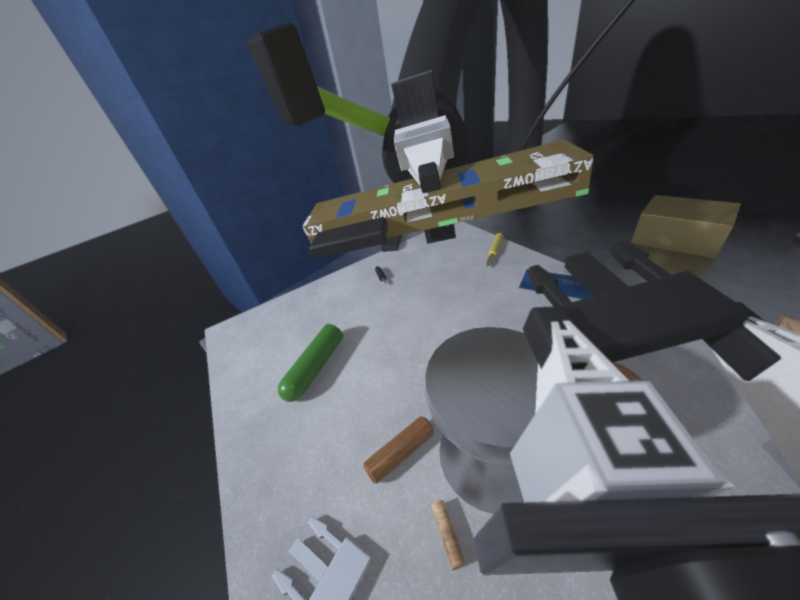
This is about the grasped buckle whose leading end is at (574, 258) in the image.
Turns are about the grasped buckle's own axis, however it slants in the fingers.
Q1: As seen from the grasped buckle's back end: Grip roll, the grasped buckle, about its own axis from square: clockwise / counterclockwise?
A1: counterclockwise

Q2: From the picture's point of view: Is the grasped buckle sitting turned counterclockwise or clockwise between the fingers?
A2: counterclockwise

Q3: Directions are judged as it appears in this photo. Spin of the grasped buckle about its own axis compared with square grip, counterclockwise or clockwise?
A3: counterclockwise

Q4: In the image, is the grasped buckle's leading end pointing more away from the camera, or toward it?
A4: away

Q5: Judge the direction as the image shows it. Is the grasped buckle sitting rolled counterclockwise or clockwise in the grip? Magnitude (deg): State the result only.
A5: counterclockwise, 13.0°
